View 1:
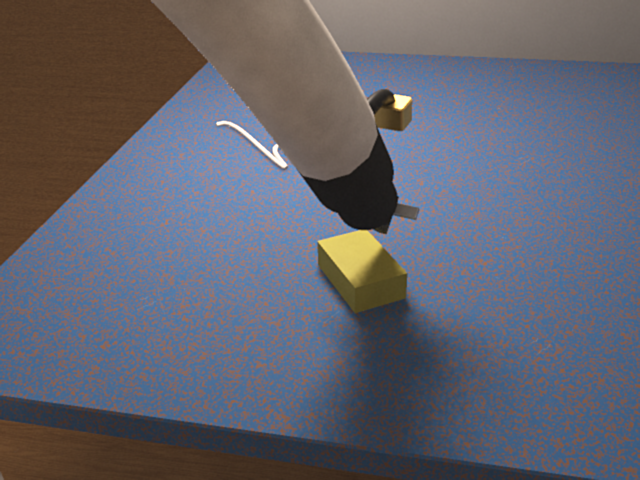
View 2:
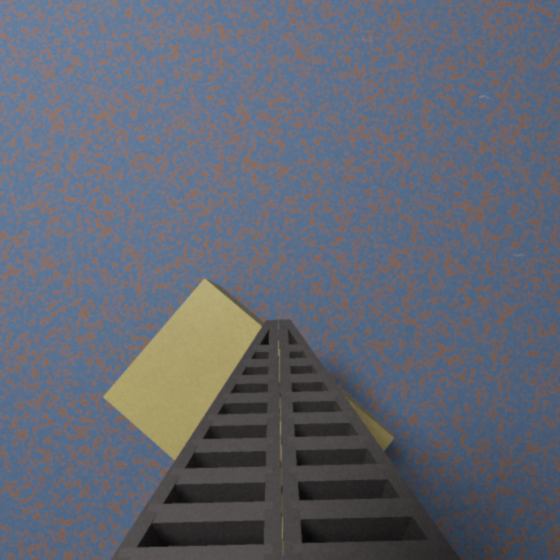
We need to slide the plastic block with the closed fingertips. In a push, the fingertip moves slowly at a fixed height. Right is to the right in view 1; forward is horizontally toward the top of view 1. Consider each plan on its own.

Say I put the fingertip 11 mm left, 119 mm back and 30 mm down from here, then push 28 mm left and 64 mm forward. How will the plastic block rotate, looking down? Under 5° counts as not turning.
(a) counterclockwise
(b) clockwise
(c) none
b

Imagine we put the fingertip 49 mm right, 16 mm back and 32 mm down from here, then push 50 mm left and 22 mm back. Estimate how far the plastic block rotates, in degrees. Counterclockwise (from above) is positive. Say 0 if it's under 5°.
-33

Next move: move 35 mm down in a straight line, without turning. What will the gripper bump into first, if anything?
The plastic block

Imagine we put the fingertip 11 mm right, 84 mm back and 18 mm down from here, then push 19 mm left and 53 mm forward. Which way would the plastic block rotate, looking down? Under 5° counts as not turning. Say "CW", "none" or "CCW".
CCW

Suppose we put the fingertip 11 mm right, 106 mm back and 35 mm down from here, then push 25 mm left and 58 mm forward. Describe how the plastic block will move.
It slides along with almost no turn.

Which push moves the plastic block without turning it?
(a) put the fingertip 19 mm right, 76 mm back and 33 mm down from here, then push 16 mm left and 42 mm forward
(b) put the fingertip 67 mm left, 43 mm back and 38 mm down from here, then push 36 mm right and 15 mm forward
(b)

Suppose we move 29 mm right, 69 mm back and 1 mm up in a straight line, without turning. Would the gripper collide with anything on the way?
No

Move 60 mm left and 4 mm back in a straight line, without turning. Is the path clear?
Yes.

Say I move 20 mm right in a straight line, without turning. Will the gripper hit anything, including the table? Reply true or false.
false
